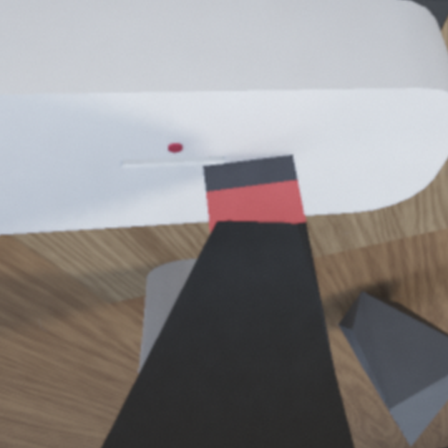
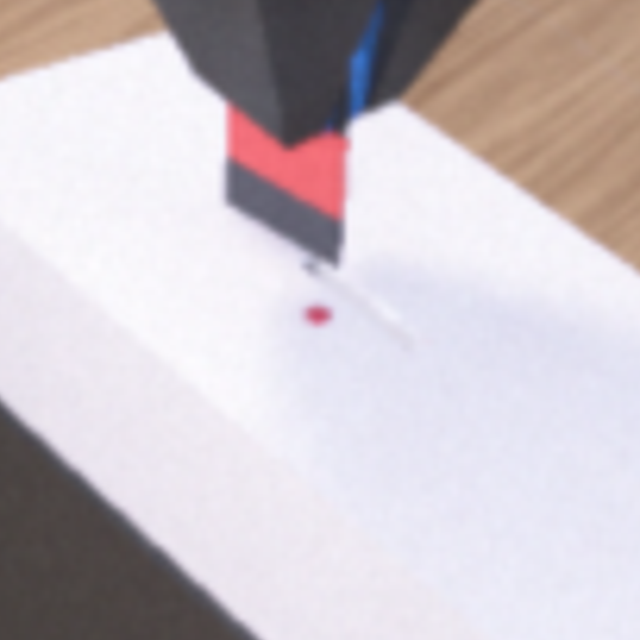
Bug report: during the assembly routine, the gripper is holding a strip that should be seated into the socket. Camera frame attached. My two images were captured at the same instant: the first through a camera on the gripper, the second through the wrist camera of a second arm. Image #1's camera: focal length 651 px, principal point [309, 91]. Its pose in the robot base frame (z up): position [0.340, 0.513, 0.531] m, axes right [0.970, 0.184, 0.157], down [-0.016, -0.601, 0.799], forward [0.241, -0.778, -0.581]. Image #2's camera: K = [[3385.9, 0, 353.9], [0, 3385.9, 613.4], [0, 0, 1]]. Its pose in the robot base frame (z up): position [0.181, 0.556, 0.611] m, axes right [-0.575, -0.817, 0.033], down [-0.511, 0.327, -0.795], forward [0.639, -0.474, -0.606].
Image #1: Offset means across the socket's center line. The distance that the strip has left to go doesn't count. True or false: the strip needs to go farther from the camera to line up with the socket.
False

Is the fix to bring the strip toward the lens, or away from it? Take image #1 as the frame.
Toward the lens, 1.0 mm.

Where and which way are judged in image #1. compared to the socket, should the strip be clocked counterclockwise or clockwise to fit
clockwise

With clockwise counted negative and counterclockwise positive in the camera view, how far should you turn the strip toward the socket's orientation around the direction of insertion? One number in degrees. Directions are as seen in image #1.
-6°

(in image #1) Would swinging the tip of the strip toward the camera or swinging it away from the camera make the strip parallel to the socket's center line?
away

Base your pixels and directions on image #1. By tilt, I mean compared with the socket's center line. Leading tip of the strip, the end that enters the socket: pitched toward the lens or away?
Toward the lens

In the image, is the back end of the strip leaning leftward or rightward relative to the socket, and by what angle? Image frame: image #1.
Rightward, 2°

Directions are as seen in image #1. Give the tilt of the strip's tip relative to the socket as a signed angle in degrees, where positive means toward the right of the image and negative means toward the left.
-2°

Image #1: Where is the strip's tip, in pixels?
[248, 160]

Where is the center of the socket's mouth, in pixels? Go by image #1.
[174, 161]

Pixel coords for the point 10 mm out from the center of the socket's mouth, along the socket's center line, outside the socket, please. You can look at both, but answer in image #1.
[177, 230]

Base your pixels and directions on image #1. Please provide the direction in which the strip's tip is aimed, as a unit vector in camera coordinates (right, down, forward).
[-0.18, -0.83, 0.53]

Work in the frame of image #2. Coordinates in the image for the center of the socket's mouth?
[362, 301]

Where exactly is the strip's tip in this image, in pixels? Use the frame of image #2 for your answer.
[281, 234]

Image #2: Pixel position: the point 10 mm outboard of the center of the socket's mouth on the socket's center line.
[367, 176]

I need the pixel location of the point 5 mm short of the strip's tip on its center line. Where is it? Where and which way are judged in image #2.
[284, 171]

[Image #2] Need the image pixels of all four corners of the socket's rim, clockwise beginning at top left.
[299, 261], [316, 256], [427, 342], [410, 348]

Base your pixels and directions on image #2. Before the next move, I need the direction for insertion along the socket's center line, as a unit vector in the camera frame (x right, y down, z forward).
[-0.03, 0.79, 0.61]

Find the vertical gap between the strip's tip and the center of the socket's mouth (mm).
0.4 mm

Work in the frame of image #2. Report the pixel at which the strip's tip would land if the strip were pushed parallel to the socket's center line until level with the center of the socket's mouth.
[281, 239]

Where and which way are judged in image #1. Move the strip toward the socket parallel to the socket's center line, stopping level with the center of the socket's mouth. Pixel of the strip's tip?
[248, 158]
